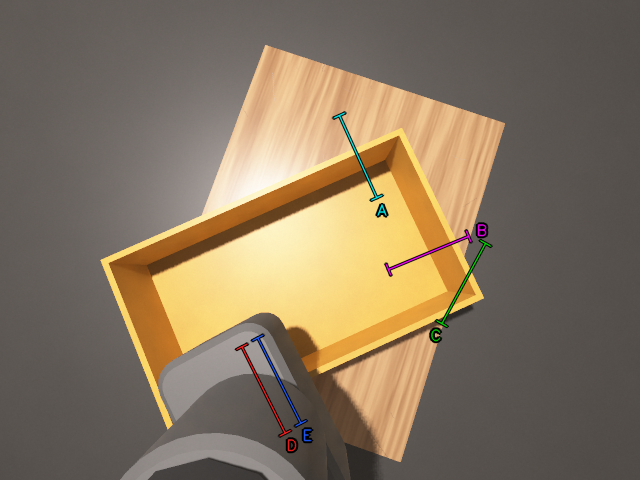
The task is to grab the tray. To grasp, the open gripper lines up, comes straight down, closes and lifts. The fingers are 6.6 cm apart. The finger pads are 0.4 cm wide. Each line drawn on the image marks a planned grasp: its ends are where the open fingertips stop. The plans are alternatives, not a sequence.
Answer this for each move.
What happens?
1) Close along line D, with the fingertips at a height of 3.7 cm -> It's held firmly, and lifts cleanly.
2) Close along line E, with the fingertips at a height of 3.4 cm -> It's held firmly, and lifts cleanly.
